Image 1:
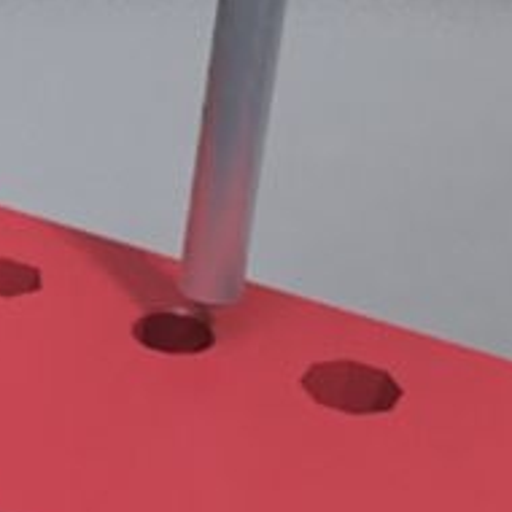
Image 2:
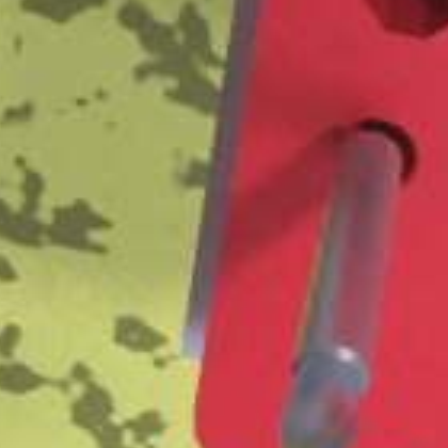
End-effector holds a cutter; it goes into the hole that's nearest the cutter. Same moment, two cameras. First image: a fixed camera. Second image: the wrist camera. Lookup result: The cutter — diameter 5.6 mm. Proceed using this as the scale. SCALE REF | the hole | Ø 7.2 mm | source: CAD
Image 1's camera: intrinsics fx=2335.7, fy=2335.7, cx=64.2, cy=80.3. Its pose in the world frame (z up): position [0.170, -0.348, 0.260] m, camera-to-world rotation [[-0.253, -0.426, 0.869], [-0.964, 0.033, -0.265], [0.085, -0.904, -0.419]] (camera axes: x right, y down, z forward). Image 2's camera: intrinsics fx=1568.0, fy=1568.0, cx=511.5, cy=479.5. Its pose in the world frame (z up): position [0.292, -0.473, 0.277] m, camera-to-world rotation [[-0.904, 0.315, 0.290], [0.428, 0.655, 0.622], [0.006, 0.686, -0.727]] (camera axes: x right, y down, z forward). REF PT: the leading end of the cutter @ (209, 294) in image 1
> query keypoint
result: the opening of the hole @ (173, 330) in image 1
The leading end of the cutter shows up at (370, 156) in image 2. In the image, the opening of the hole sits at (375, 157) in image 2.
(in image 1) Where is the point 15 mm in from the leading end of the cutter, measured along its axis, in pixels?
(232, 136)
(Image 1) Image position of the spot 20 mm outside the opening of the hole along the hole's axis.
(198, 123)
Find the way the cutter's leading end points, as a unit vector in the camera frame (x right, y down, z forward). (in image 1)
[-0.11, 0.91, 0.39]
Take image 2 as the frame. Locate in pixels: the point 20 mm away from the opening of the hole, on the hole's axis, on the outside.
(360, 292)
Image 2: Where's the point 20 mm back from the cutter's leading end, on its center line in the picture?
(345, 293)
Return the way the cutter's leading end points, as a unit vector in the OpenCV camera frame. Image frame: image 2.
[0.03, -0.68, 0.74]
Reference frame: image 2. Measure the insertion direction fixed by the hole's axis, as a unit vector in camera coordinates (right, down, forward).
[-0.01, -0.69, 0.73]
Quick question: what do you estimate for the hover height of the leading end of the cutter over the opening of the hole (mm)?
4.1
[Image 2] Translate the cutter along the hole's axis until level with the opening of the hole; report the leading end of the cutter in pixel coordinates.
(372, 131)
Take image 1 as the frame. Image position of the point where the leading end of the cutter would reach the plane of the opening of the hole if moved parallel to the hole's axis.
(203, 335)
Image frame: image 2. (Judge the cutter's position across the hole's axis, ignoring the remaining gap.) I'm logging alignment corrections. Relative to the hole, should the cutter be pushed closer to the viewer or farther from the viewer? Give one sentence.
It should be pushed farther from the viewer.
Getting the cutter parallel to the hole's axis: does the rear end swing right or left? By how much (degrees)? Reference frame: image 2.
2.0° right
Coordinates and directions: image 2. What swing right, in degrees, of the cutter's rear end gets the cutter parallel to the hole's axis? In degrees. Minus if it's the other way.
2.0
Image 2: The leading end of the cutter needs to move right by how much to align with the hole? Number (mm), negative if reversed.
0.4
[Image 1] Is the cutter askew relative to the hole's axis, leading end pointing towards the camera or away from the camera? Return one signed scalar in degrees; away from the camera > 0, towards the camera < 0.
-1.9
